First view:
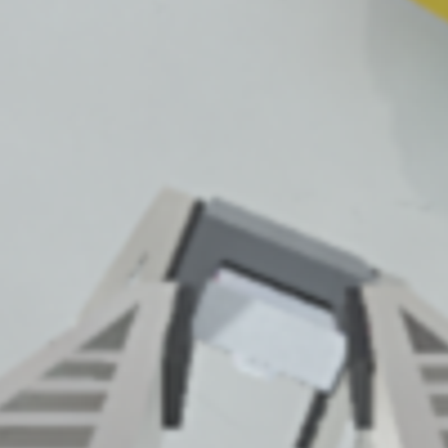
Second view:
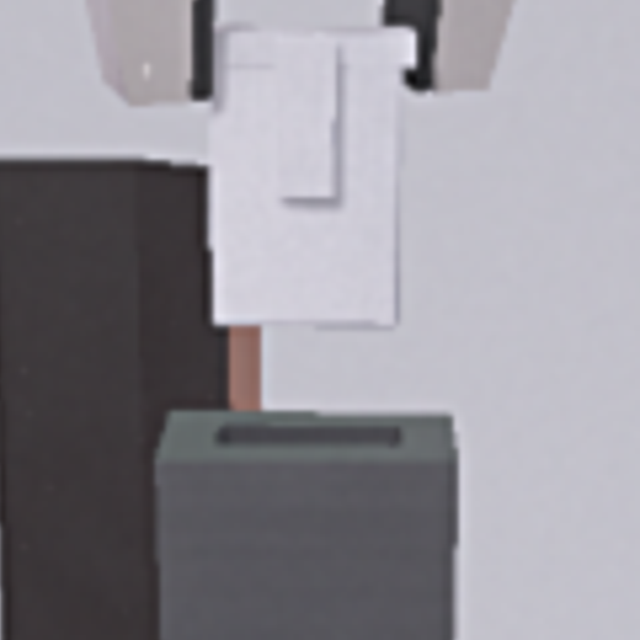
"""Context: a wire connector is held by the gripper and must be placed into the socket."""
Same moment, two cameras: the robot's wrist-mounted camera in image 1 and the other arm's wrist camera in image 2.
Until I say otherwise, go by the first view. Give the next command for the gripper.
It's lined up and straight, so push it straight in.
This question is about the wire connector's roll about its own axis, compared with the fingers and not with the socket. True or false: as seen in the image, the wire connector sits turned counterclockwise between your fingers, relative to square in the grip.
False
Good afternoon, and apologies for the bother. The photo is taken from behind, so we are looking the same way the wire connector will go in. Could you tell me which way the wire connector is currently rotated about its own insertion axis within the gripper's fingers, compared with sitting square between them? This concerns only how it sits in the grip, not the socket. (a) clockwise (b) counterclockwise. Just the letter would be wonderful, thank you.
a
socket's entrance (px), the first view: (269, 304)
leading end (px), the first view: (267, 313)
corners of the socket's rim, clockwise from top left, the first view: (222, 258), (335, 304), (316, 350), (203, 304)
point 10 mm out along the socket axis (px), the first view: (269, 315)
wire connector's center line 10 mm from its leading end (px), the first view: (268, 324)
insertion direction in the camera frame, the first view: [-0.03, -0.12, 0.99]
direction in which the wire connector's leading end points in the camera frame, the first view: [-0.03, -0.11, 0.99]
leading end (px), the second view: (306, 319)
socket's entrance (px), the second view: (309, 435)
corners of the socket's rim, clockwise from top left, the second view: (218, 424), (401, 426), (402, 446), (214, 445)
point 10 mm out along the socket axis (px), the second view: (308, 298)
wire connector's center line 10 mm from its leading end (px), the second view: (306, 175)
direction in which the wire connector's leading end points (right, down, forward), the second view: [-0.01, 0.92, 0.40]
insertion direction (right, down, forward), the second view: [-0.01, 0.91, 0.41]
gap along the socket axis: 8.5 mm
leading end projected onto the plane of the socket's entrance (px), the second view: (306, 435)
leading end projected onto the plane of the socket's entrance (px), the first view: (267, 304)
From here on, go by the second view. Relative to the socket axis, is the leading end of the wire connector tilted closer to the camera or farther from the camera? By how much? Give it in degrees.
0°
